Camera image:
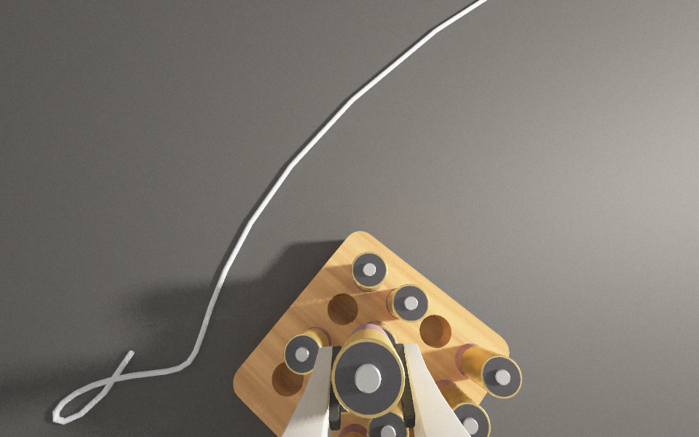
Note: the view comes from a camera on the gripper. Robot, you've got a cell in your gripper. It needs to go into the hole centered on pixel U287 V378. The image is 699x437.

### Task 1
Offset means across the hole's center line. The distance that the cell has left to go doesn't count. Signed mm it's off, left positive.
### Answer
-36.9 mm
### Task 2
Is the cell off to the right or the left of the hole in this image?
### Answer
The right
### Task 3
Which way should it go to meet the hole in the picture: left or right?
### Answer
Left
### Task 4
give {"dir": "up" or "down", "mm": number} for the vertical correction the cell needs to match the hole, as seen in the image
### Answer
{"dir": "down", "mm": 19.4}
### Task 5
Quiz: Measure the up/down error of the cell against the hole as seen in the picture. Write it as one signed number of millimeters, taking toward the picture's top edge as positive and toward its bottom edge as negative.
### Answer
+19.4 mm
